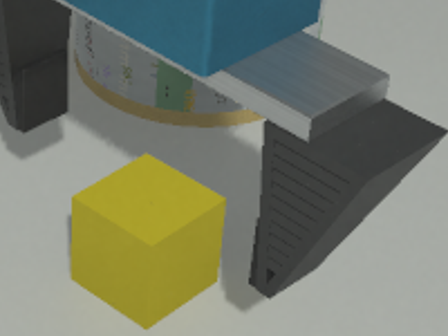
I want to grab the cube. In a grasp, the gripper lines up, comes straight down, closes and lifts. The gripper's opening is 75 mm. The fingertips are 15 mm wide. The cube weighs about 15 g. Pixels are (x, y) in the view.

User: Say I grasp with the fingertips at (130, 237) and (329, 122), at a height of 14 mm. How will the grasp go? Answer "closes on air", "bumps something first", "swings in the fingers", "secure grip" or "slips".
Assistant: bumps something first
